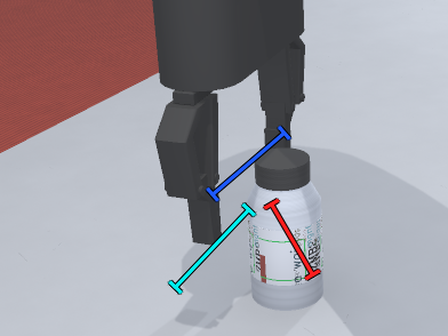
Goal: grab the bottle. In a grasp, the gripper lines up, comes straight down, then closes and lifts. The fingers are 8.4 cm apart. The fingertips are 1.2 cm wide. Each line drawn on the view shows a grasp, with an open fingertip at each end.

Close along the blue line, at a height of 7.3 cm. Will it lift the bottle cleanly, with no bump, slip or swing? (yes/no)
no
